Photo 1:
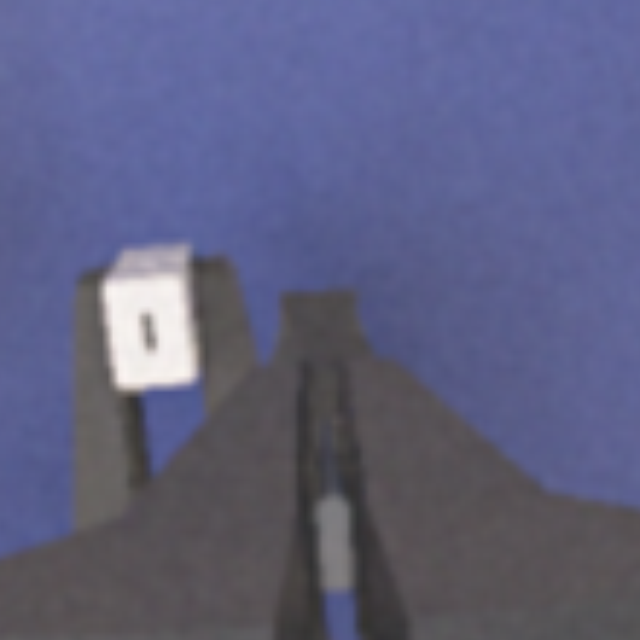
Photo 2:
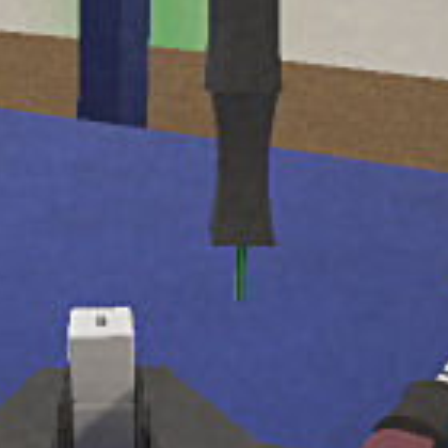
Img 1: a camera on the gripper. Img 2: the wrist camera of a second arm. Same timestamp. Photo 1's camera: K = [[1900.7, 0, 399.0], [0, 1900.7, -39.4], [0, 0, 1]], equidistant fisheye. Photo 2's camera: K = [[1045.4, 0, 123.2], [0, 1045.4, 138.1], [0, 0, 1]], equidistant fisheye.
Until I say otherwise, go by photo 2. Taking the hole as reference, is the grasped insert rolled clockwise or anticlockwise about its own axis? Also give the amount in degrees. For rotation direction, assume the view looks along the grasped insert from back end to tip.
Can't tell exactly from this view: somewhere between 8.0° clockwise and 25.0° anticlockwise. A closer look or another angle would help.
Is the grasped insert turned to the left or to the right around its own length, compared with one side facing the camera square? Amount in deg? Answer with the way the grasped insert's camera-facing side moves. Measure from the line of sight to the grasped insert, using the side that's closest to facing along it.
Can't tell exactly from this view: somewhere between 27.0° left and 17.0° right. I'd look again from closer, or from another side.
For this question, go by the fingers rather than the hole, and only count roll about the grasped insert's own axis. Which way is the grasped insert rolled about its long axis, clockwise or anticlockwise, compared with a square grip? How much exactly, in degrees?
Hard to tell from this view: probably between 18.0° clockwise and 15.0° anticlockwise. I'd look again from closer, or from another side.
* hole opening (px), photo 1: [148, 332]
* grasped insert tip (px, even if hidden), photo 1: [320, 324]
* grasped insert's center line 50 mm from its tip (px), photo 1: [327, 427]
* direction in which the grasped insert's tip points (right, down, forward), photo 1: [-0.05, -0.01, 1.00]
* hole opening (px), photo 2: [101, 320]
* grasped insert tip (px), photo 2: [239, 298]
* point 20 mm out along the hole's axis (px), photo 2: [98, 190]
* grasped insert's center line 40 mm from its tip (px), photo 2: [243, 31]
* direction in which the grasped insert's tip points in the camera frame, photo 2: [0.00, 0.99, 0.13]
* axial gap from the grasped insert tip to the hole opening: 3.1 mm
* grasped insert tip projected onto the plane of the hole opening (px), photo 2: [239, 317]
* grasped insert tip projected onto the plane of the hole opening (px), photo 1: [320, 318]
